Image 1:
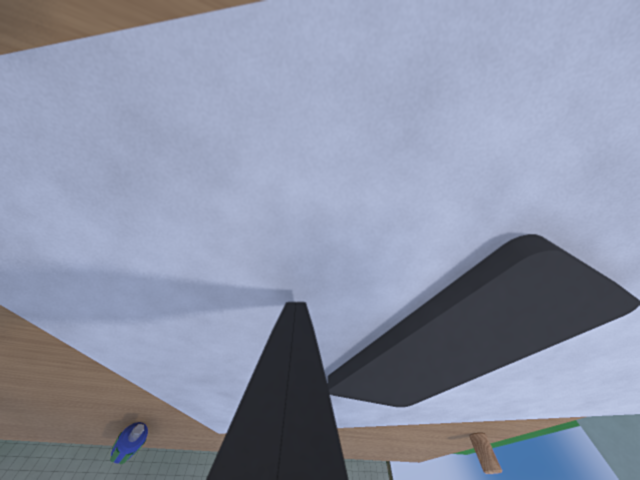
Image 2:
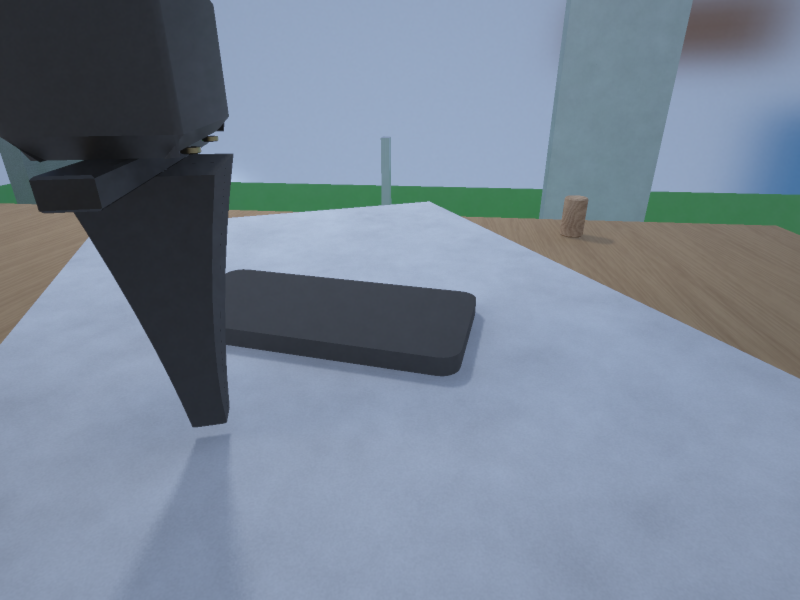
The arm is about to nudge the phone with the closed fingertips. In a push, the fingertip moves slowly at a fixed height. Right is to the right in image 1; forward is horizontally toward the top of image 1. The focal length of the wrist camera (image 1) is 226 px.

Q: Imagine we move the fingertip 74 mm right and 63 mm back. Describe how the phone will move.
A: It slides, and turns counterclockwise by about 25° (seen from above).
